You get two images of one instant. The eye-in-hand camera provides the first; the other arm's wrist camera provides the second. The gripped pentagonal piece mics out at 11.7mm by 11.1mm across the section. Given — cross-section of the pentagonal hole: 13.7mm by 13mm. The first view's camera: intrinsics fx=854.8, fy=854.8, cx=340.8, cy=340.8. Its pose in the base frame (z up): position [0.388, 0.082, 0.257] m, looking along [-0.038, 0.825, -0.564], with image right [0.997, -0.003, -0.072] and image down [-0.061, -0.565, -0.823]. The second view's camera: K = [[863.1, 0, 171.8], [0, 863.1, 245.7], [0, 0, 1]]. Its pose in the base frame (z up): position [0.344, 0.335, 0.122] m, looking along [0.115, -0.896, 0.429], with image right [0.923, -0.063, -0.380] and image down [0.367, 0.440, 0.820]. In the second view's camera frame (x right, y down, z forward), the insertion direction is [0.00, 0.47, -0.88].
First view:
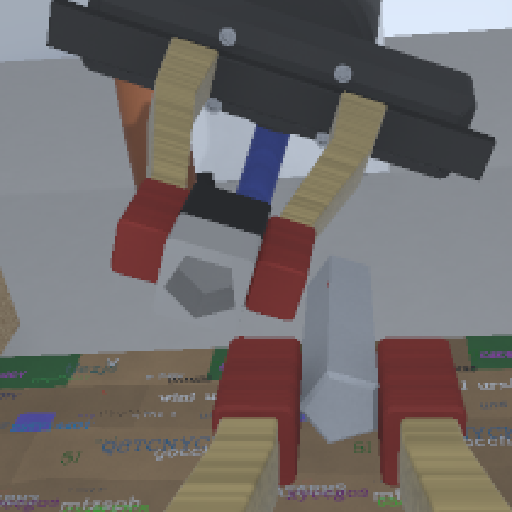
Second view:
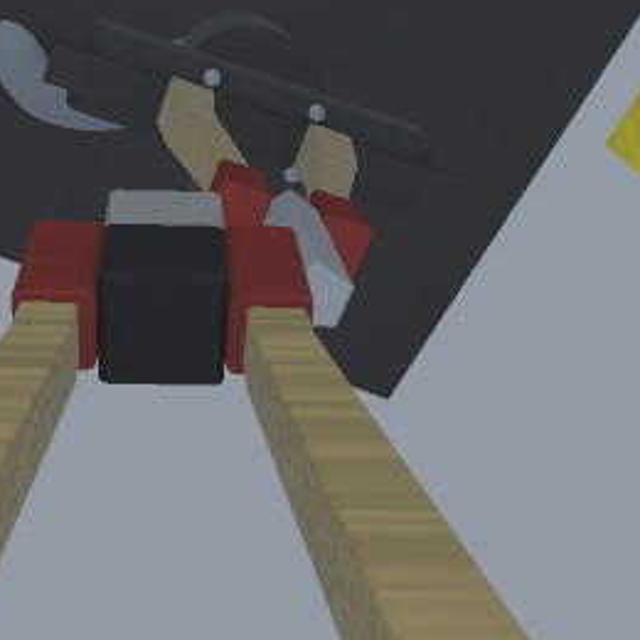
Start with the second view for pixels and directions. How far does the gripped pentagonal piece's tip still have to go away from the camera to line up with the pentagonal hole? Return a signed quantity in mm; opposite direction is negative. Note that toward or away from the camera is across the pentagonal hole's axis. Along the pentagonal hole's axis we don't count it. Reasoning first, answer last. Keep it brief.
Leading end at (316, 299), pentagonal hole at (164, 242)
Gap along the axis ≈ 0.9 mm
Pushed straight in, it lands at (317, 302)
Its miss has a component of 79.2 px away from the camera
Scale that way ≈ 5.63 px/mm
Offset = 79.2 / 5.63 = 14.1 mm
Answer: -14.1
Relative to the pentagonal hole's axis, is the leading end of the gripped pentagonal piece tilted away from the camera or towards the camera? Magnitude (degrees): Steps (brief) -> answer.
Leading end at (316, 299)
30 mm back along its center line: (294, 238)
If it were straight, that would be at (293, 214)
The difference has a component of 22.3 px away from the camera
At about 4.69 px/mm, that's 22.3 / 4.69 = 4.8 mm
Its back end leans asin(4.8 / 30) = 9° that way, so its leading end points towards the camera
Answer: Towards, 9°
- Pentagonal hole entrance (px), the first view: (202, 287)
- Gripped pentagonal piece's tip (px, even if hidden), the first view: (341, 283)
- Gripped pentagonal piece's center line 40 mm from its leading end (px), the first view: (341, 396)
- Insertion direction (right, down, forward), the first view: [0.07, -0.58, 0.81]
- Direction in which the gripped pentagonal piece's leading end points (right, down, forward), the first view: [0.00, -0.45, 0.89]
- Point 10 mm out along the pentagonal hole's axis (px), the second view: (164, 213)
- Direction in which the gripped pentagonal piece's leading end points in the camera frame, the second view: [-0.02, 0.33, -0.94]
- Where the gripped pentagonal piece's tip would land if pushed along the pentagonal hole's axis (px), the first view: (342, 280)
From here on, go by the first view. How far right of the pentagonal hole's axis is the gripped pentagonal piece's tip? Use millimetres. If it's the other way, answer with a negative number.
24.5
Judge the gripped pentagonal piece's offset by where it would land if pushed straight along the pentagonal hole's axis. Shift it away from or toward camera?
Away
